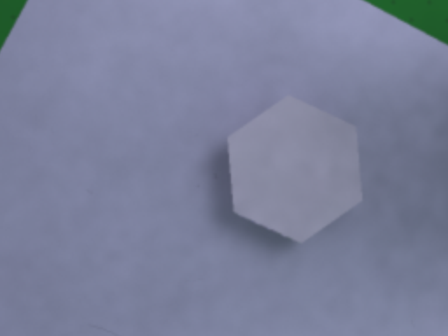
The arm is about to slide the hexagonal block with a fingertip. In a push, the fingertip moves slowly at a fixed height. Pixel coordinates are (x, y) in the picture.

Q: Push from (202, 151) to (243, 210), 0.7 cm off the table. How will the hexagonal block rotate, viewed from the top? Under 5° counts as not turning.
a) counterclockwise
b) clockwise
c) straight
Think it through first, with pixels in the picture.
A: In the picture, it goes mostly down.
The center of mass is at (293, 170).
The push's line passes left of the center of mass.
Pushing down, left of the center of mass, turns it counterclockwise.
Answer: a
